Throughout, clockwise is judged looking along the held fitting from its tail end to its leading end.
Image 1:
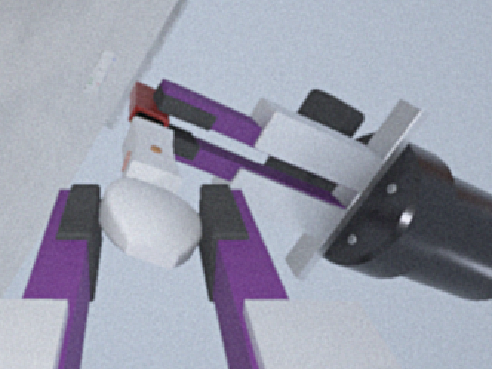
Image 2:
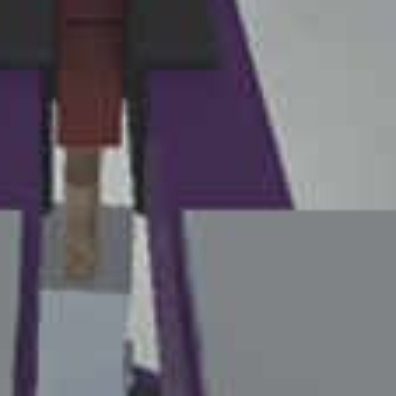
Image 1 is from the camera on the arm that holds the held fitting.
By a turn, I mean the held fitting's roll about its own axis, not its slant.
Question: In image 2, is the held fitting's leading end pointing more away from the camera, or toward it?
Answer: Toward

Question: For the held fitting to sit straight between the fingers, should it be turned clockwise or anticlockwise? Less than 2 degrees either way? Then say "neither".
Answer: Anticlockwise
